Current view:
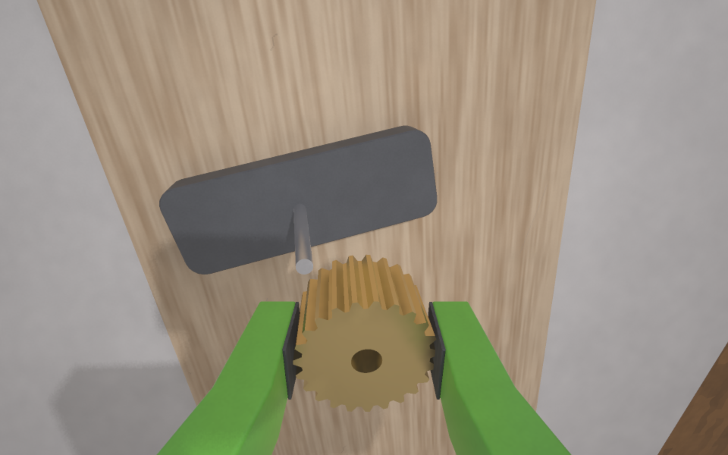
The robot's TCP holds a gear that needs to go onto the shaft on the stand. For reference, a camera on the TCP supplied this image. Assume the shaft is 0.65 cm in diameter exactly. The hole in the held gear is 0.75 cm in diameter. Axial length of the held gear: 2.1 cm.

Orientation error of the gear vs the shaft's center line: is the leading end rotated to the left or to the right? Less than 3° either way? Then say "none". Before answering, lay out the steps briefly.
Leading end at (360, 306)
20 mm back along its center line: (366, 358)
If it were straight, that would be at (375, 355)
The difference has a component of 9.5 px to the left
At about 4.16 px/mm, that's 9.5 / 4.16 = 2.3 mm
Its rear end leans asin(2.3 / 20) = 7° that way, so its leading end points to the right
Final answer: right

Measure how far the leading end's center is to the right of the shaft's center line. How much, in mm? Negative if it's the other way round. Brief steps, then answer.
Leading end at (360, 306), shaft at (304, 266)
Gap along the axis ≈ 33.7 mm
Pushed straight on, it lands at (344, 253)
Its miss has a component of 41.8 px to the right
Scale that way ≈ 2.71 px/mm
Offset = 41.8 / 2.71 = 15.4 mm
Final answer: 15.4

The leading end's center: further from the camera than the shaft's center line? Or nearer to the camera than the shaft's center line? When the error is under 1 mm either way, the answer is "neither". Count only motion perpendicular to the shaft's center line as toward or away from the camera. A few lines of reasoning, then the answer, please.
Leading end at (360, 306), shaft at (304, 266)
Gap along the axis ≈ 33.7 mm
Pushed straight on, it lands at (344, 253)
Its miss has a component of 4.8 px nearer to the camera
Scale that way ≈ 2.37 px/mm
Offset = 4.8 / 2.37 = 2.0 mm
Final answer: nearer

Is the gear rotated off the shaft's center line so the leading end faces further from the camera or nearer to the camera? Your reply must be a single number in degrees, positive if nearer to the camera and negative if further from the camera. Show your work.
If it were straight, the gear would be seen about 37° from end-on
It's seen about 37° from end-on
Its rear end leans 37 - 37 = 0°
Final answer: 0

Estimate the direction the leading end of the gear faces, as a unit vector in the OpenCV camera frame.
[-0.08, -0.42, 0.91]

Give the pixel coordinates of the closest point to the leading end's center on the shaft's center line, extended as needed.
(309, 323)
